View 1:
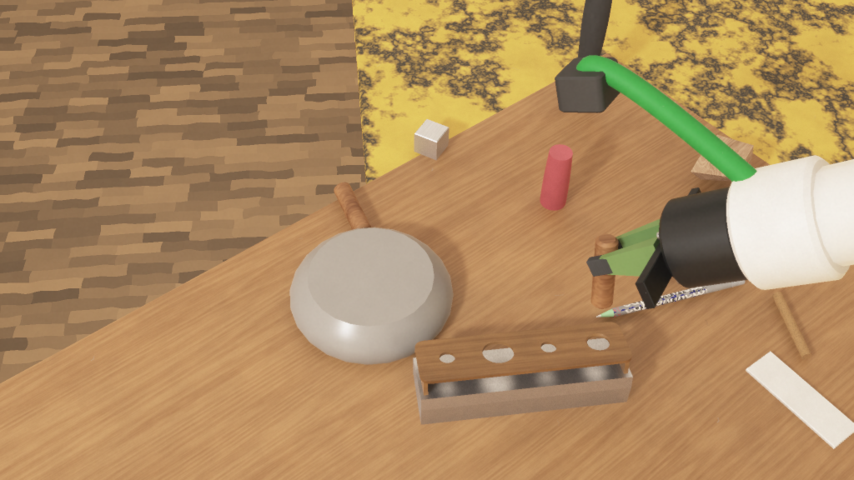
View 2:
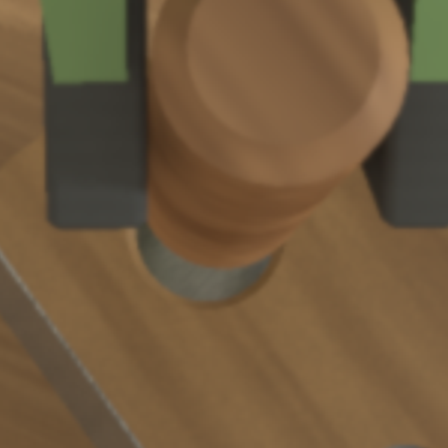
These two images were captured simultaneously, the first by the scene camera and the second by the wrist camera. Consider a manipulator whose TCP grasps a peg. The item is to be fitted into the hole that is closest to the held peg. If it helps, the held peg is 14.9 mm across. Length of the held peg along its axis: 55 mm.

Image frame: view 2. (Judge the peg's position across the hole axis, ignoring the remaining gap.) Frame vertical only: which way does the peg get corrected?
Toward the top
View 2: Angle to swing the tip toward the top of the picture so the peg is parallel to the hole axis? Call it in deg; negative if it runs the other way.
-1
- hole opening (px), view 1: (598, 341)
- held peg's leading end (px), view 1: (601, 303)
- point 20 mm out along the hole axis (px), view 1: (601, 320)
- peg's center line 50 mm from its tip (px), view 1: (606, 245)
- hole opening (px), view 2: (206, 228)
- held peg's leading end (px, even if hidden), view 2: (220, 187)
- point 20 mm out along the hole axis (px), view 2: (213, 201)
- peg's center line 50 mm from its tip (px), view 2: (274, 68)
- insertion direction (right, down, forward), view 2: [-0.01, 0.22, 0.98]
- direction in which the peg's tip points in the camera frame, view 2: [-0.03, 0.20, 0.98]
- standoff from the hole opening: 34 mm
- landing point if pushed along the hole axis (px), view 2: (206, 238)
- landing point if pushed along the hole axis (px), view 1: (597, 341)
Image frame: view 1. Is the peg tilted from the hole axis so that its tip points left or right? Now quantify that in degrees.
right, 1°
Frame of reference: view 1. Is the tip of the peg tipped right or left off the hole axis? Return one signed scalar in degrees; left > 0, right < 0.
-1
